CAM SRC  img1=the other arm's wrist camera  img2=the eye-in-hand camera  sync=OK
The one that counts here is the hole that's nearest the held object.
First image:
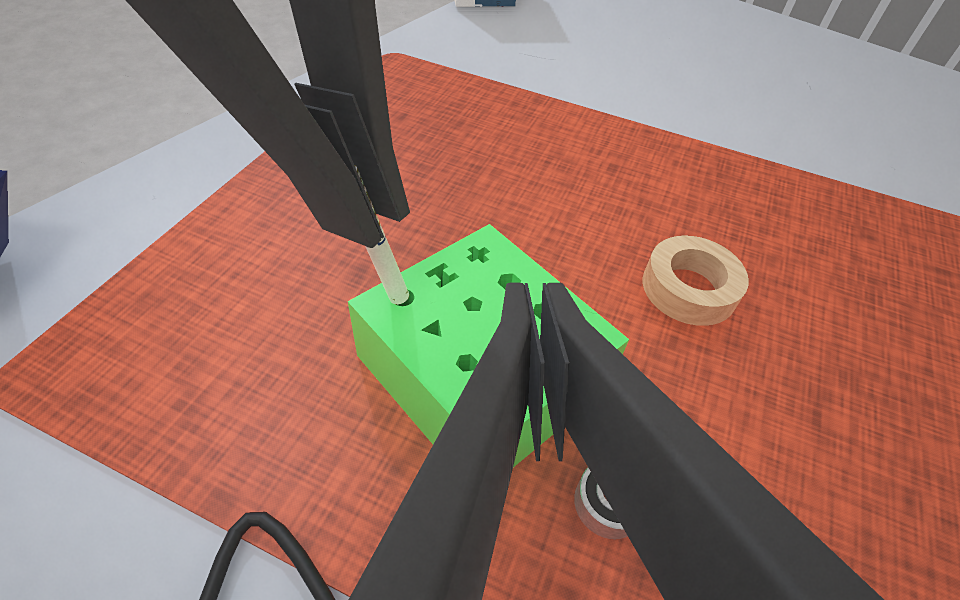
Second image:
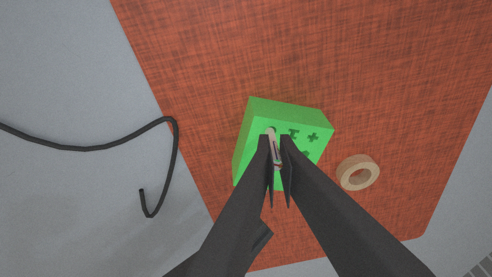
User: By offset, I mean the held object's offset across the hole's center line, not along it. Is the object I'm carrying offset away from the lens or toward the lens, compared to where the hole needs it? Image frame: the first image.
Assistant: It's offset toward the lens.
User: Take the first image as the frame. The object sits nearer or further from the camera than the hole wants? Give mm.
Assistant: Nearer, 0.9 mm.
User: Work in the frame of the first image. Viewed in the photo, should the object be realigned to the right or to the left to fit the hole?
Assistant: Right
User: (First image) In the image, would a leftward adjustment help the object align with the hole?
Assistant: No
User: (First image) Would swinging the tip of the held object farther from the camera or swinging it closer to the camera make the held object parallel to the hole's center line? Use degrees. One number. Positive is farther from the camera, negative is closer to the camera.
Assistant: 5
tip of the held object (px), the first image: x=400, y=298
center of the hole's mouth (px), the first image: x=402, y=297
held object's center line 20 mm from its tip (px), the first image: x=380, y=253
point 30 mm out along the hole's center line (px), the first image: x=398, y=230
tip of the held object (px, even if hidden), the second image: x=269, y=131
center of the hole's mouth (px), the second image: x=271, y=130
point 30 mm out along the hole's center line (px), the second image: x=279, y=157
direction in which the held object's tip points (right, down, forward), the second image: [0.00, -0.38, 0.92]
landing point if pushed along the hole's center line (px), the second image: x=269, y=130
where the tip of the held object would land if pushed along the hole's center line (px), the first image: x=400, y=299
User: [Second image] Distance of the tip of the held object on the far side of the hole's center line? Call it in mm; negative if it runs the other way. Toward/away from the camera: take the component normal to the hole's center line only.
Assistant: -0.5
